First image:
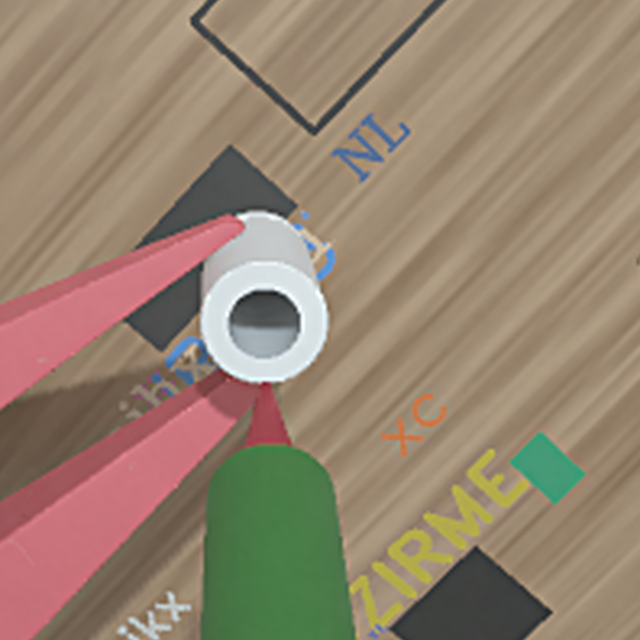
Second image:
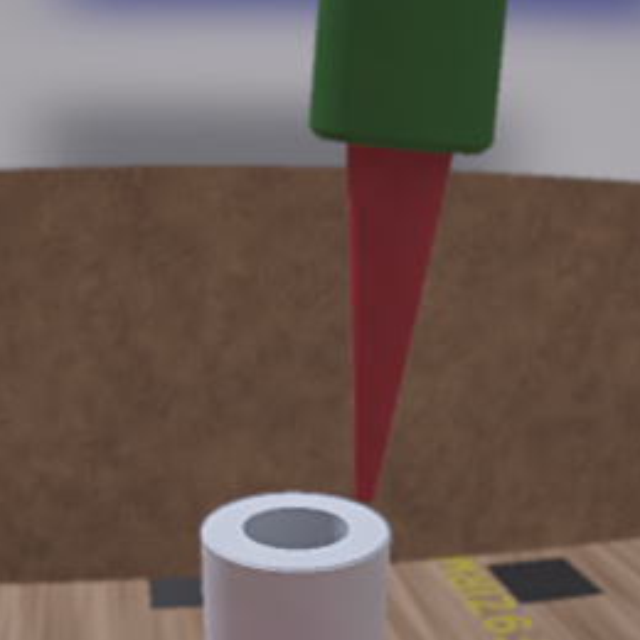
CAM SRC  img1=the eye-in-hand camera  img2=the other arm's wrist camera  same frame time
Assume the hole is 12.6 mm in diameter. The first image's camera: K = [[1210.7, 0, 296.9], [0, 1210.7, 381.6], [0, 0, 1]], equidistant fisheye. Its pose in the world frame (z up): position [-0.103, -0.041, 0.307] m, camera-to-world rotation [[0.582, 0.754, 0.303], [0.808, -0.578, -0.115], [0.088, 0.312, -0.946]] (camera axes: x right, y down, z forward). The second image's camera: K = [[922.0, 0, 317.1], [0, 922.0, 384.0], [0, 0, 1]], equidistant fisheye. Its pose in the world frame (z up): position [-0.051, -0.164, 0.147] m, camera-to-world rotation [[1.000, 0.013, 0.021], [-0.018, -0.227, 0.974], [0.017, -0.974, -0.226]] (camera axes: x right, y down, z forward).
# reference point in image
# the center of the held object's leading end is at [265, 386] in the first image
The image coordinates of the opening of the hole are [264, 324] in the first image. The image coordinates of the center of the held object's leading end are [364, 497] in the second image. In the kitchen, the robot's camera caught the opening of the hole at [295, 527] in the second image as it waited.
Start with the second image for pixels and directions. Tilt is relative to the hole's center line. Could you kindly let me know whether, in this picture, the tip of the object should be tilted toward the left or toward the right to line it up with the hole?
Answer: The tip should be tilted toward the right.
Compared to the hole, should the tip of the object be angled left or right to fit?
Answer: Right.
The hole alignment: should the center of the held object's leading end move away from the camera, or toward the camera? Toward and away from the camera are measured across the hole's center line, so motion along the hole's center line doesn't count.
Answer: Away
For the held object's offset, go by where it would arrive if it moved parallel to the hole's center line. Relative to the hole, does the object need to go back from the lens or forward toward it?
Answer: Back from the lens, 5.3 mm.
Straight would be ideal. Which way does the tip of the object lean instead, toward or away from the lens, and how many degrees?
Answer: Away from the lens, 4°
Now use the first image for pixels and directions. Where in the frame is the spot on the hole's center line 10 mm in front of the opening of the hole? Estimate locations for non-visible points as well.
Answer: [266, 341]
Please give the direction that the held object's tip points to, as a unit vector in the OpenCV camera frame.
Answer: [-0.04, -0.41, 0.91]
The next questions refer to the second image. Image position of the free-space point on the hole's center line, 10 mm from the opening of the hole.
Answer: [296, 446]
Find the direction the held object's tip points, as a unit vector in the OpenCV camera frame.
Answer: [-0.08, 0.95, 0.32]
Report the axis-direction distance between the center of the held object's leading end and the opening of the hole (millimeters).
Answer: 6.1 mm
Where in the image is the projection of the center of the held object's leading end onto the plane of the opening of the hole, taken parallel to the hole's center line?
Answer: [362, 547]
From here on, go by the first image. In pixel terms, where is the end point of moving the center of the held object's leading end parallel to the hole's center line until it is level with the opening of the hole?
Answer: [263, 375]
